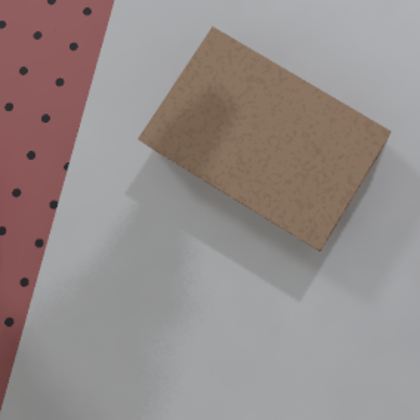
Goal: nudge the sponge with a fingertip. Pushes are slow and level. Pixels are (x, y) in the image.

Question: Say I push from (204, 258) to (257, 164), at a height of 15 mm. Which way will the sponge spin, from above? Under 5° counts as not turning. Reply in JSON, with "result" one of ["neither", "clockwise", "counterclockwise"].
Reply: {"result": "neither"}
